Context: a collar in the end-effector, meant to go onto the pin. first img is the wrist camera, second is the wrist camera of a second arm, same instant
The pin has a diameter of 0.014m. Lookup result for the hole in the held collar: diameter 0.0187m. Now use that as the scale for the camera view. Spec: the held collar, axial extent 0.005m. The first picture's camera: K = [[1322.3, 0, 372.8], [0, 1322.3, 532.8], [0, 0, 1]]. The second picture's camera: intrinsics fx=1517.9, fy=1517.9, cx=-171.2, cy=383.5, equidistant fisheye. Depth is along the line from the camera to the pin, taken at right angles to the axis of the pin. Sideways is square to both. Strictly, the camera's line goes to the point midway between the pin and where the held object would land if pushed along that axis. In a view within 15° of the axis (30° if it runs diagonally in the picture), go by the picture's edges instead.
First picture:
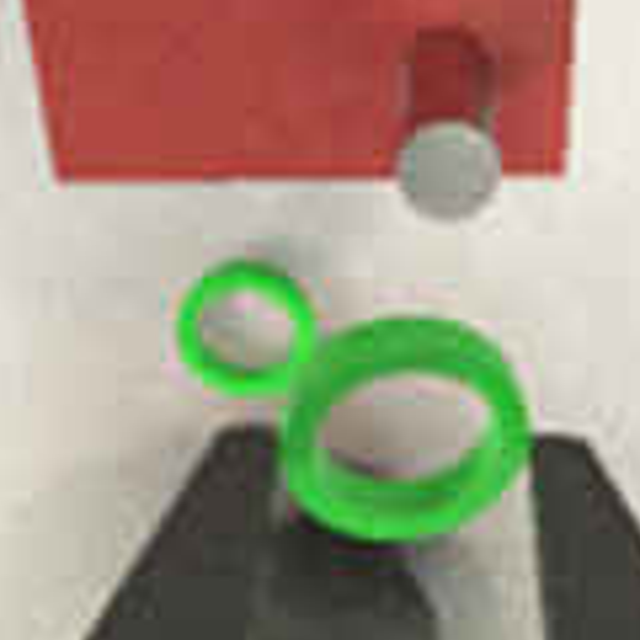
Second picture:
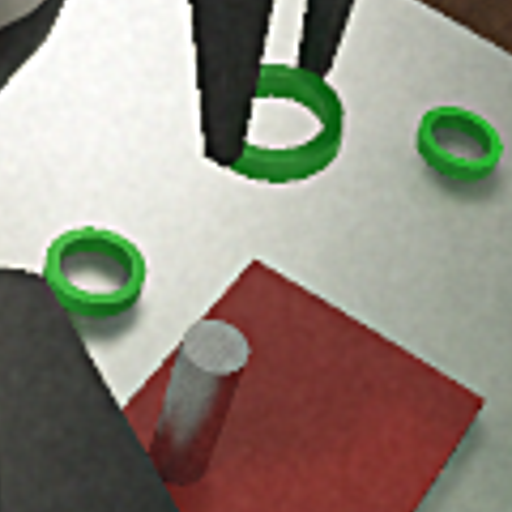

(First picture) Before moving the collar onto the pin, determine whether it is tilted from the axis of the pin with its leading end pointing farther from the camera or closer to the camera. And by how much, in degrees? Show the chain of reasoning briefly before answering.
If it were straight, the collar would be seen about 33° from end-on
It's seen about 40° from end-on
Its back end leans 40 - 33 = 7° farther from the camera, so its leading end points closer to the camera
Answer: Closer, 7°

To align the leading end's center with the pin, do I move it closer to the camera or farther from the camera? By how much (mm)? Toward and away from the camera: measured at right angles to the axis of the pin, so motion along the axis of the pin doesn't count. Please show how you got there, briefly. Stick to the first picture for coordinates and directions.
The first picture: leading end at (400, 414), pin at (448, 174)
The second picture: leading end at (273, 132), pin at (215, 346)
Let g be the gap along the axis, d the offset away from the first picture's camera, and s the offset to the right in the first picture
s ≈ -5.1 mm
In the first picture it looks 23.7 mm out along the axis: 0.38 g + 0.92 d + 0.03 s = 23.7
In the second picture it looks 40.0 mm out along the axis: 0.66 g + 0.24 d - 0.71 s = 40.0
Solving: g = 53.8 mm, d = 3.7 mm
Answer: Closer, 3.7 mm

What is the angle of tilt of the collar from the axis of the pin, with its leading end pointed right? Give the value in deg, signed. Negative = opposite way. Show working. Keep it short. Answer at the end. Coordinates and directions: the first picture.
Leading end at (400, 414)
10 mm back along its center line: (412, 478)
If it were straight, that would be at (398, 469)
The difference has a component of 14.0 px right
At about 10.27 px/mm, that's 14.0 / 10.27 = 1.4 mm
Its back end leans asin(1.4 / 10) = 8° that way, so its leading end points left
Answer: -8

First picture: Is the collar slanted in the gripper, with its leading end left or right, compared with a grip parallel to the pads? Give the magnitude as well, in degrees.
Left, 7°
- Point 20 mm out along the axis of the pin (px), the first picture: (449, 239)
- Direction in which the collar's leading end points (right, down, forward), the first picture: [-0.10, -0.70, 0.71]
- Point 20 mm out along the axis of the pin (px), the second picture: (236, 281)
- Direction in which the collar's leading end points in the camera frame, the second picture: [0.17, 0.58, 0.80]
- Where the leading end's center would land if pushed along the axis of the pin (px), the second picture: (214, 323)
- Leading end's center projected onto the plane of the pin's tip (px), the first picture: (410, 198)

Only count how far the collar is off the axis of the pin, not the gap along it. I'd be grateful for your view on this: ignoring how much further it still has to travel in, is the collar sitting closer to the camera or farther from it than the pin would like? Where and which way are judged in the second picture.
farther

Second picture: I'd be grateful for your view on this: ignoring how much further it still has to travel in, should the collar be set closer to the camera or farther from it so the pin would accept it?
closer
